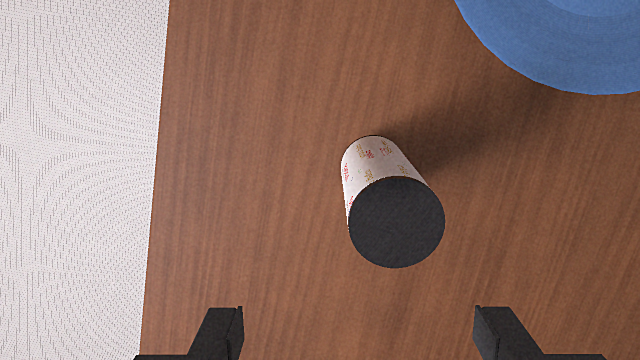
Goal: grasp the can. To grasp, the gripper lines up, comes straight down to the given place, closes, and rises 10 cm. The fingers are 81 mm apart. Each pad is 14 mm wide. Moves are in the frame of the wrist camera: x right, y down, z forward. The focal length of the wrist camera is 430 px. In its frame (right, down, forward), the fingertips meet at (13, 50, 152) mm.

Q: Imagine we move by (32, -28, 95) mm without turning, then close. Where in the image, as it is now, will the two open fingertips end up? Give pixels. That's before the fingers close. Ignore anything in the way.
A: (328, 218) and (470, 217)

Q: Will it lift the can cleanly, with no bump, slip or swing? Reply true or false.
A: true
